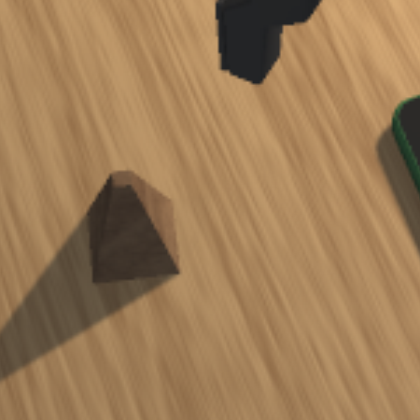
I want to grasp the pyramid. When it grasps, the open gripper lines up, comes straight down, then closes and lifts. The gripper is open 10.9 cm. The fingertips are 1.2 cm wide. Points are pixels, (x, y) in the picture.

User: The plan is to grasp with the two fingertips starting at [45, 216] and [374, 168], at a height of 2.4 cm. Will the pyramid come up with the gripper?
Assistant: Yes.
